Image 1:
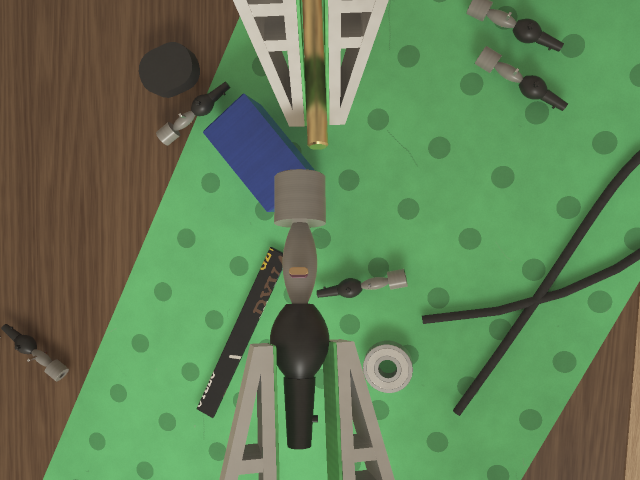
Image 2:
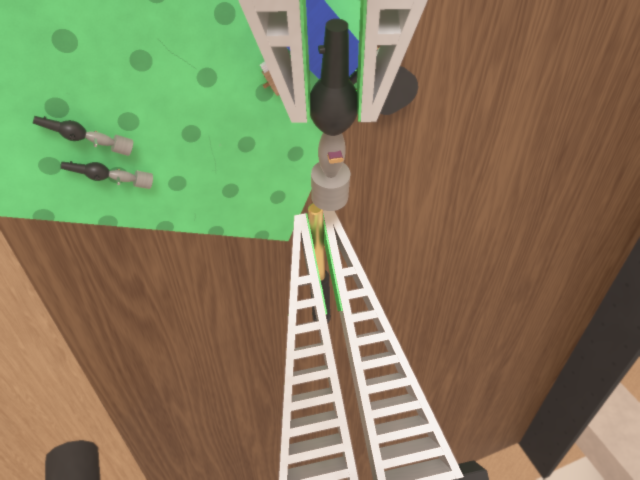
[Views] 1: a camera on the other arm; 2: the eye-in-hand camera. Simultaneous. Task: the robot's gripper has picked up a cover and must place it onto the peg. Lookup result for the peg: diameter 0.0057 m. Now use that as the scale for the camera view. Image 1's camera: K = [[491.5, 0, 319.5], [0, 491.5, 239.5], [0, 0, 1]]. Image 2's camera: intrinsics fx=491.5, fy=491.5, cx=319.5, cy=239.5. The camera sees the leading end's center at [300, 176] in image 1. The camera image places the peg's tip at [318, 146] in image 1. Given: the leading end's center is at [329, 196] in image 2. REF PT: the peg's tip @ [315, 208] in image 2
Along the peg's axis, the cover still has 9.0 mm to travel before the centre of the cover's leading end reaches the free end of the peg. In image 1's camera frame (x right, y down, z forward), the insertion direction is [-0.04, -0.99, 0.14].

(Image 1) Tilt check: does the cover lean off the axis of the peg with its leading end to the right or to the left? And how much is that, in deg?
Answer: right, 2 degrees

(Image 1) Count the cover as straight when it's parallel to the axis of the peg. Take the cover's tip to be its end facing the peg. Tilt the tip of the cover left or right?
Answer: Left
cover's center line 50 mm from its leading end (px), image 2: [334, 85]

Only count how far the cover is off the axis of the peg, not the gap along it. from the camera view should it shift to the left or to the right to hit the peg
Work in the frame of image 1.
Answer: to the right

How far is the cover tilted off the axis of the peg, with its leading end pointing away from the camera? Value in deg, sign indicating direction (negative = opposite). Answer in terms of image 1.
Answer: 0
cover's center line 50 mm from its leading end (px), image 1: [299, 368]

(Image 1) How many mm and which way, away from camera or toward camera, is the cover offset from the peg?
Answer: 2.9 mm toward the camera.

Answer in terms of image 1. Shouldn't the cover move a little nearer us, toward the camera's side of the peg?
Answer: No
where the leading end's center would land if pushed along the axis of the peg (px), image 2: [330, 211]
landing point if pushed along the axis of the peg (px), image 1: [299, 143]
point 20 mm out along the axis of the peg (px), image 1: [320, 218]
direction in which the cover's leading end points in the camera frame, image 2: [-0.01, 0.56, 0.83]
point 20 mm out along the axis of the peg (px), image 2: [313, 173]
